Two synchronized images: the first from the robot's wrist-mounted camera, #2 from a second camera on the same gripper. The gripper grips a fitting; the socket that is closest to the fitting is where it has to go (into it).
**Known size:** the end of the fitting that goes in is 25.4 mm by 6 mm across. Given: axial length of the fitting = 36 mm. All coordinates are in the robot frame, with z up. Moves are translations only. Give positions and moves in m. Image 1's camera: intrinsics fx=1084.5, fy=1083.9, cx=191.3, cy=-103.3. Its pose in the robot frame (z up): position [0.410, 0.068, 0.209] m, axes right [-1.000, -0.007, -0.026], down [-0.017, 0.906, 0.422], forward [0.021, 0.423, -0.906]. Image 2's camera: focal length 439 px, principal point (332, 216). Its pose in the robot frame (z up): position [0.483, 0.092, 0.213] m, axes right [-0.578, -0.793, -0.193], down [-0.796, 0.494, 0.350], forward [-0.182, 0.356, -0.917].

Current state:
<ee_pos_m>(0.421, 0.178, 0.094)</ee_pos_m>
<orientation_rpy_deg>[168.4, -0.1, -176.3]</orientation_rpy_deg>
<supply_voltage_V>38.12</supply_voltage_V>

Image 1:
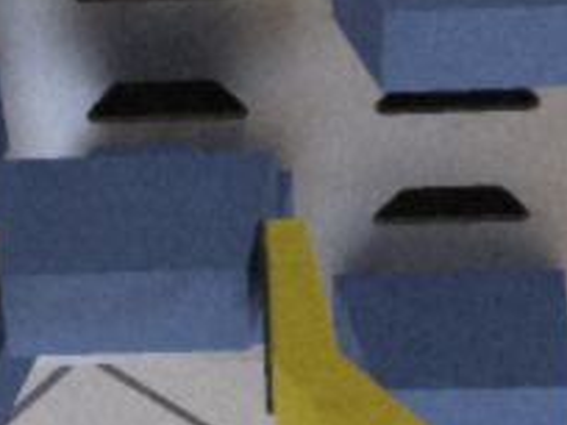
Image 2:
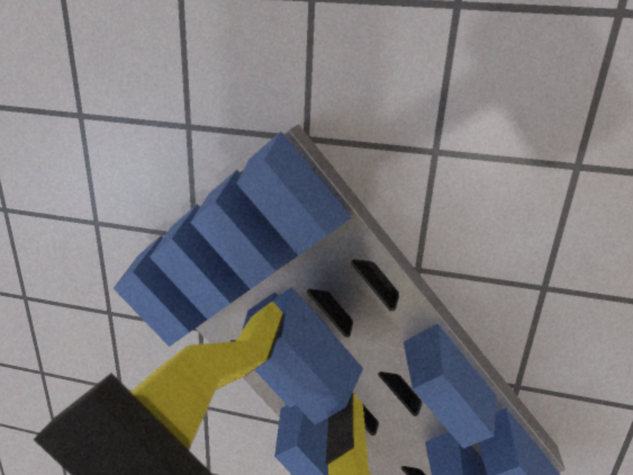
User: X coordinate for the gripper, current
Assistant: 0.421 m
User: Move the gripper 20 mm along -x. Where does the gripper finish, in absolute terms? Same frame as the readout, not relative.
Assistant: (0.401, 0.178, 0.094)
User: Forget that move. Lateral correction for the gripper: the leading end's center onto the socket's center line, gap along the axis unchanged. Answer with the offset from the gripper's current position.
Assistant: (-0.003, -0.004, 0.000)
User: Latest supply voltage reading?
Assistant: 38.12 V
